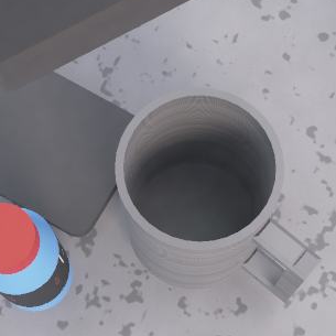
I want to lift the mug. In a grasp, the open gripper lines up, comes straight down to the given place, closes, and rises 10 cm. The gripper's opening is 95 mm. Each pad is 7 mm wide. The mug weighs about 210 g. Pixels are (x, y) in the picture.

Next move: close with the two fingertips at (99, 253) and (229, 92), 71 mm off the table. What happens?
It's held firmly, and lifts cleanly.
